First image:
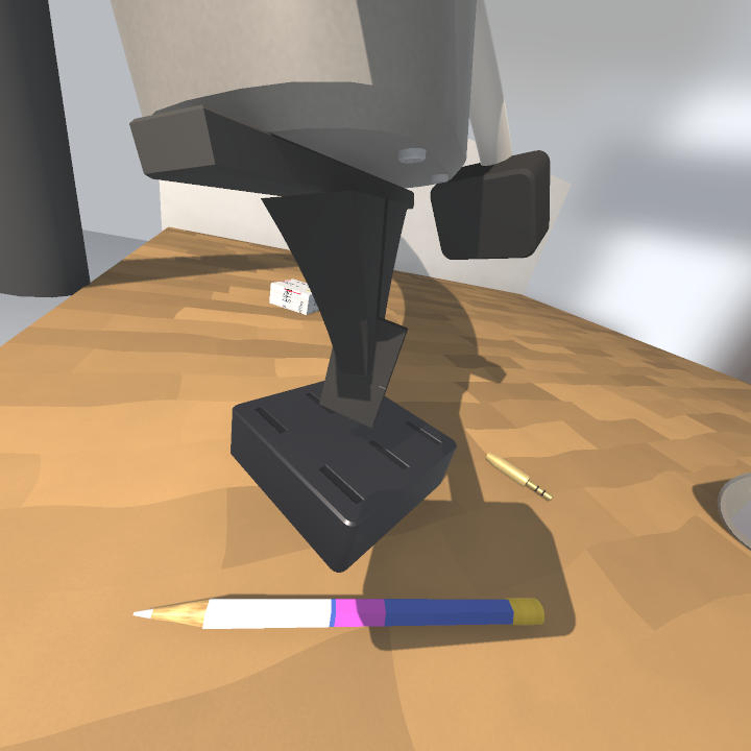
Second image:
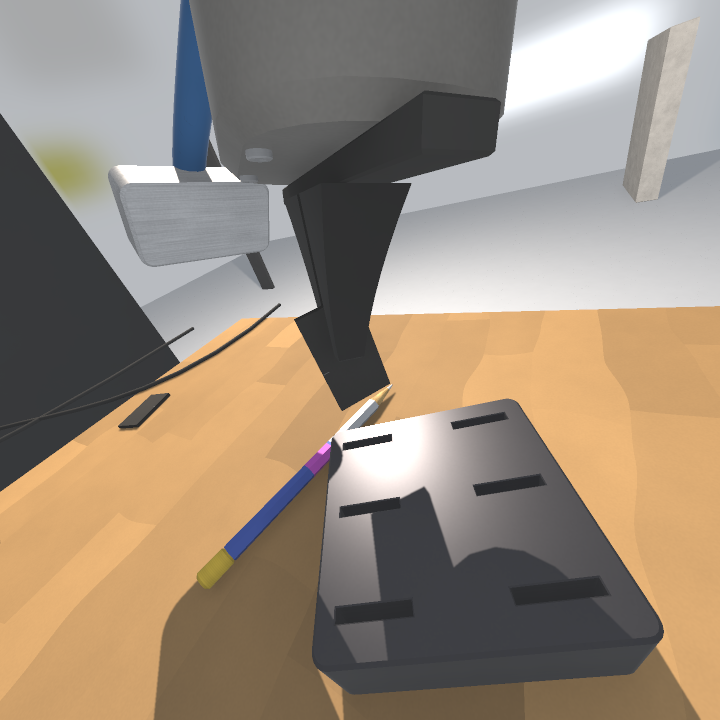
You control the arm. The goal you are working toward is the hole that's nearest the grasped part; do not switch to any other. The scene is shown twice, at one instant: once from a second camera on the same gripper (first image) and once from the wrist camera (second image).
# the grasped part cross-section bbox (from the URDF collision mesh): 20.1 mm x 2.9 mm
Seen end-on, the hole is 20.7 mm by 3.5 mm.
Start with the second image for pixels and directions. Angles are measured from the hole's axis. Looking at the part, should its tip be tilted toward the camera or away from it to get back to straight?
away
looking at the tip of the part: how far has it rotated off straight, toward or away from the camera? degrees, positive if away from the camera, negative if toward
-3°
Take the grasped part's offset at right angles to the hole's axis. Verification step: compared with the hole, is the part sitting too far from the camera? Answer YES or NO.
NO
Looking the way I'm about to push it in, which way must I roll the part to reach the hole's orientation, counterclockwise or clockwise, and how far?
Clockwise, 23°.
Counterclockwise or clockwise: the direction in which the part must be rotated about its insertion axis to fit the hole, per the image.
clockwise
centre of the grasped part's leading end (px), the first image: (346, 414)
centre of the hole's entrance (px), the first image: (340, 483)
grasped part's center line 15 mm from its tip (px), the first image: (357, 378)
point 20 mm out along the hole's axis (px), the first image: (350, 440)
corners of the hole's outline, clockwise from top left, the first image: (318, 468), (325, 464), (363, 499), (356, 504)
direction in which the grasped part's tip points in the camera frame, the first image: [-0.27, 0.83, 0.49]
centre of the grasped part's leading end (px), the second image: (365, 395)
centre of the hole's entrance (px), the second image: (367, 442)
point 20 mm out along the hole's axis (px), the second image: (353, 407)
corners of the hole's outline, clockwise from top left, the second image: (343, 443), (391, 434), (391, 440), (343, 450)
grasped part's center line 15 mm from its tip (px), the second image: (350, 362)
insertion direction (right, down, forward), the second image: [0.26, 0.80, 0.53]
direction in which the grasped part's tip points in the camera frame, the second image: [0.34, 0.80, 0.50]
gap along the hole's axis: 26.3 mm
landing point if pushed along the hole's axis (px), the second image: (381, 443)
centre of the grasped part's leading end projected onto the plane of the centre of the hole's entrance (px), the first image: (333, 470)
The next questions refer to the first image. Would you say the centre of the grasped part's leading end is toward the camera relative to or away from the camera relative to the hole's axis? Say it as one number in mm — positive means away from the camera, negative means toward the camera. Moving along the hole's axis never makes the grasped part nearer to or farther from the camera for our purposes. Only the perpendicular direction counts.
5.4
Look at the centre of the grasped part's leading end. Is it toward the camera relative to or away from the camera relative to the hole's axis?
away
